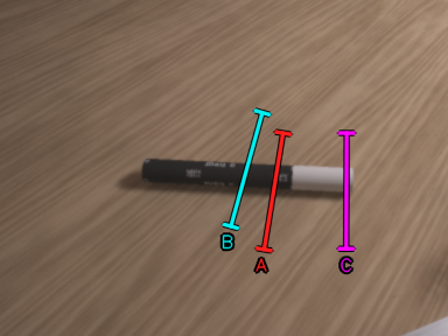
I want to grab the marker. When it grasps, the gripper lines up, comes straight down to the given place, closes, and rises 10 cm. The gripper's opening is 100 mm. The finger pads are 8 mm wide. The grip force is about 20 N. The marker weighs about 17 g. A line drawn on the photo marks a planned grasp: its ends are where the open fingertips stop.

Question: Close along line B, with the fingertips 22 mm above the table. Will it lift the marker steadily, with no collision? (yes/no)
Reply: no
